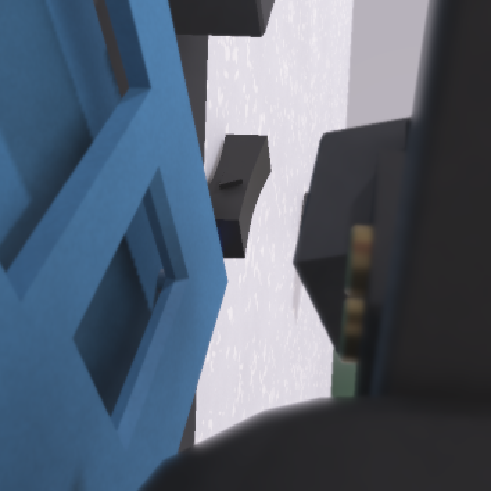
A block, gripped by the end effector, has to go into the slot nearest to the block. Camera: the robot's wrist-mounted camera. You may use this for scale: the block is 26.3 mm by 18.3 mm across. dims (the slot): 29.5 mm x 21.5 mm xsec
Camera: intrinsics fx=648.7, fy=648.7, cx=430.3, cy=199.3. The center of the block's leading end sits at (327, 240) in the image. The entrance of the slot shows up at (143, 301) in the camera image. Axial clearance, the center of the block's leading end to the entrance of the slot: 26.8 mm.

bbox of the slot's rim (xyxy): [81, 180, 184, 435]
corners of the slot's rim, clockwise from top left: (157, 180), (184, 278), (127, 435), (81, 335)
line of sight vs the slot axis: 69.4°
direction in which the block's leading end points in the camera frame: [-0.98, 0.16, 0.13]
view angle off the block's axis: 73.1°
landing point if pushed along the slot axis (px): (129, 236)

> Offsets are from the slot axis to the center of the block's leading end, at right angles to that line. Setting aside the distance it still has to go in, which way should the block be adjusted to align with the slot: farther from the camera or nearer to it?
Farther

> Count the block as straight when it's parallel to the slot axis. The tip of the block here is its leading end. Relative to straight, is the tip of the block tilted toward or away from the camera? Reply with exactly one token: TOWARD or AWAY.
AWAY

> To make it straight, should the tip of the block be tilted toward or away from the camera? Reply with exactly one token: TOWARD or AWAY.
TOWARD

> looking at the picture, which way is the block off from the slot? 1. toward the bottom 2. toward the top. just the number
2

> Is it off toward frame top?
Yes

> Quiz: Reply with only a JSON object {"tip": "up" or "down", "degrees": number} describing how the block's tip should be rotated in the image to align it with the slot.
{"tip": "up", "degrees": 9.4}

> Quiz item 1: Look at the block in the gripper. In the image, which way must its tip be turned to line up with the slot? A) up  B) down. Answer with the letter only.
A
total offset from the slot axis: 11.2 mm
